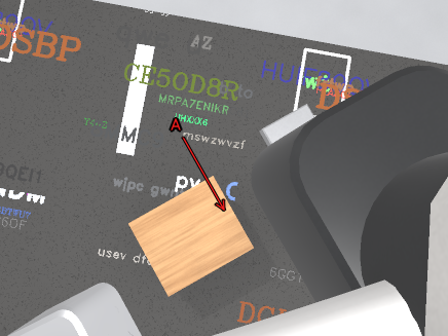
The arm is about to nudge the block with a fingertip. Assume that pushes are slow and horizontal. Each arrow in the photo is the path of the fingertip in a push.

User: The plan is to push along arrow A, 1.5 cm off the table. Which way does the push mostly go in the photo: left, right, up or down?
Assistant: down

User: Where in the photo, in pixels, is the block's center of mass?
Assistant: (190, 233)

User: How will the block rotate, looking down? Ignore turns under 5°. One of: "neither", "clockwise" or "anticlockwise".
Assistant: clockwise
